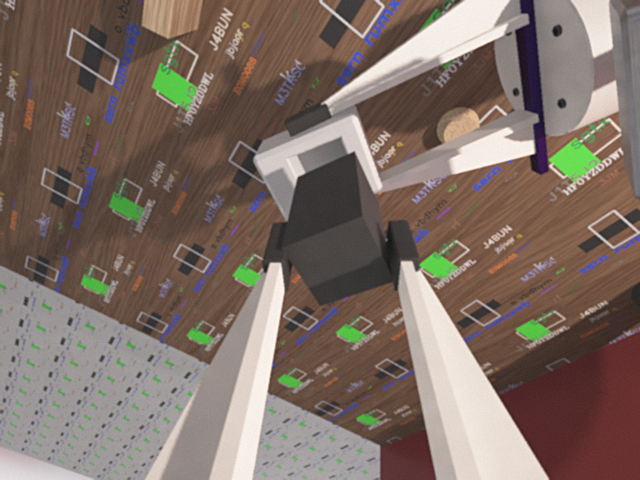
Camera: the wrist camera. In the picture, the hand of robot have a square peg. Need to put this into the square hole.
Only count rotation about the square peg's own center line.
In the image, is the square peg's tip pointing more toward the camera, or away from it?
Away
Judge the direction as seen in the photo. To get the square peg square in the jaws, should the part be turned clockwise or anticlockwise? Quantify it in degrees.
Clockwise, 24°
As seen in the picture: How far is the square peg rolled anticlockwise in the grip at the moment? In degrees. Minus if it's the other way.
24
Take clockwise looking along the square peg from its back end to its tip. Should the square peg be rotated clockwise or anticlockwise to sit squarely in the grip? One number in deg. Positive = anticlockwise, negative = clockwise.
-24
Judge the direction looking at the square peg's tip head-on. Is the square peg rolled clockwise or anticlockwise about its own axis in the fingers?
Clockwise
